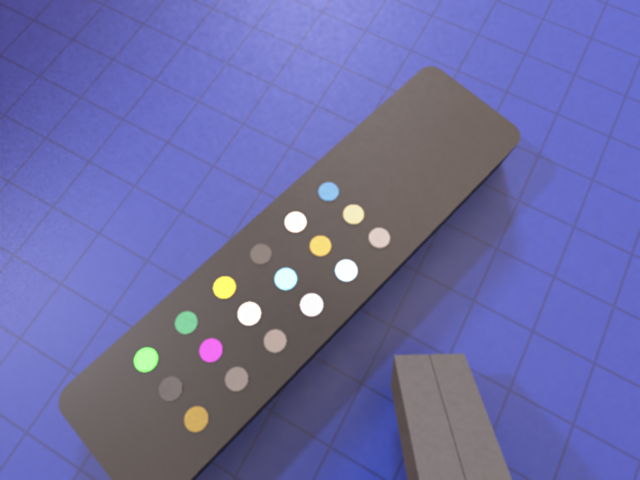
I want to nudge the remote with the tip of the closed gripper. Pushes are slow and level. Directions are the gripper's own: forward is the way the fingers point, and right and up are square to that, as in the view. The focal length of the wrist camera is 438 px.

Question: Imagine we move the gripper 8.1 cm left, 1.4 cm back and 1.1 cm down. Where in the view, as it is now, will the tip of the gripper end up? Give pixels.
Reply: [168, 436]

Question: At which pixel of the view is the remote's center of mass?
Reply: [312, 261]

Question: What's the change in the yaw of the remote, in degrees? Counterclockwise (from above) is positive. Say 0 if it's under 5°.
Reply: -12
